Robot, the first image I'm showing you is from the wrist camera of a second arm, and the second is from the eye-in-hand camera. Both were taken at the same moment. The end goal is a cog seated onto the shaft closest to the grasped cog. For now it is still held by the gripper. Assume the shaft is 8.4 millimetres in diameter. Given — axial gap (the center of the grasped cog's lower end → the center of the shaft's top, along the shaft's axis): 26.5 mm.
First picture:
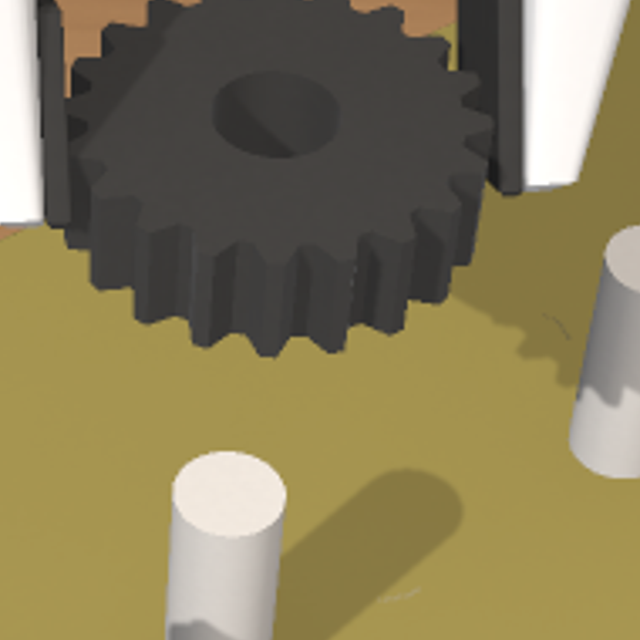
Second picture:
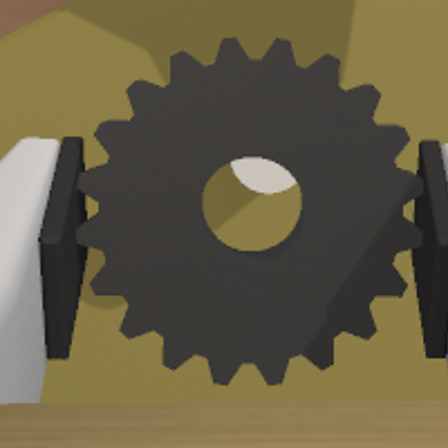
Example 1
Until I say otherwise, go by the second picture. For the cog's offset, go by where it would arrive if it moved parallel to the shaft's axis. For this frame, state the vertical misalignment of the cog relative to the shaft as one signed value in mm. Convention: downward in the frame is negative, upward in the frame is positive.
-2.7 mm
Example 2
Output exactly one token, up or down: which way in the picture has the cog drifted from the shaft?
down
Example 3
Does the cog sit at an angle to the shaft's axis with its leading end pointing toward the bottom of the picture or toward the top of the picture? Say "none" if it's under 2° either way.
none
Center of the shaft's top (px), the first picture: (229, 493)
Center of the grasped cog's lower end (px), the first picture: (268, 206)
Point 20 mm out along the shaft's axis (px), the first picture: (244, 303)
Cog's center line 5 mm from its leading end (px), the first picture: (272, 152)
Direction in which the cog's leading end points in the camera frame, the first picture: [-0.01, 0.70, 0.72]
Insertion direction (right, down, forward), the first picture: [-0.01, 0.70, 0.72]
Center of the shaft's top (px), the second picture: (269, 154)
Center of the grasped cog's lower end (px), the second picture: (252, 201)
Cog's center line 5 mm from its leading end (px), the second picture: (252, 206)
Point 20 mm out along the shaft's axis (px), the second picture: (271, 166)
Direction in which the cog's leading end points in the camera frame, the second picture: [-0.09, 0.05, 0.99]
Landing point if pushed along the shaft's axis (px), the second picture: (252, 179)
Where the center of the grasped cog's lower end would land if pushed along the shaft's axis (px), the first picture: (246, 464)
